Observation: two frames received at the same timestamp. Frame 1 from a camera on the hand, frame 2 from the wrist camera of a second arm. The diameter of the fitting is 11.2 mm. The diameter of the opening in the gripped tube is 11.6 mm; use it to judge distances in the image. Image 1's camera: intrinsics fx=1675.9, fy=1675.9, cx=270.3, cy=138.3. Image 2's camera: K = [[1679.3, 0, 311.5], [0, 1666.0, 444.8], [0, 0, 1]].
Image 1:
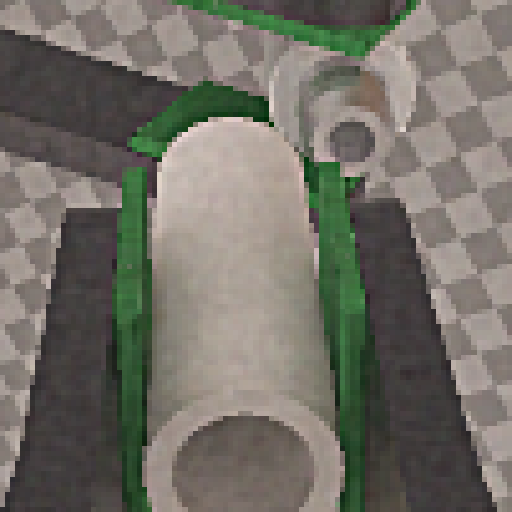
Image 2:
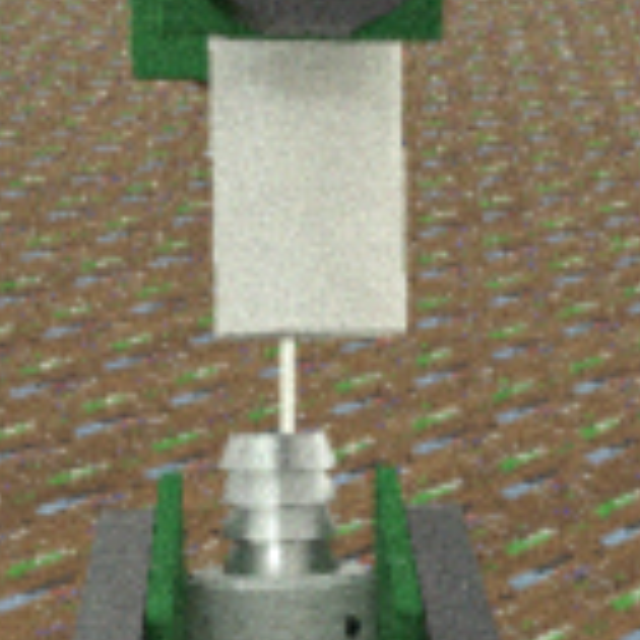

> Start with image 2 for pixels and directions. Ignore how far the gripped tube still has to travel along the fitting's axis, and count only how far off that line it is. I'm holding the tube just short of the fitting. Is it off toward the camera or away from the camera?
It's off toward the camera.
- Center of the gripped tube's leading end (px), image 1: (230, 183)
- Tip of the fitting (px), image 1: (351, 142)
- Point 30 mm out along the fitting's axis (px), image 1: (377, 272)
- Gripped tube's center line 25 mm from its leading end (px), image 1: (236, 299)
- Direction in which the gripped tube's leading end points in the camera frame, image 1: [-0.04, -0.42, 0.91]
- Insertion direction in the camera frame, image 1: [-0.04, -0.42, 0.91]
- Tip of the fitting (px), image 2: (277, 434)
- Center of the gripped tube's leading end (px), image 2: (311, 336)
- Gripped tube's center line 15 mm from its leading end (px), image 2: (307, 159)
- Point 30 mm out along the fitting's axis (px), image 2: (270, 111)
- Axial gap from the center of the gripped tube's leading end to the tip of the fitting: 8.6 mm
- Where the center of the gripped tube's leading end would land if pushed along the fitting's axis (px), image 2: (313, 438)
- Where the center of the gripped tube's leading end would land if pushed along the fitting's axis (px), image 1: (229, 149)
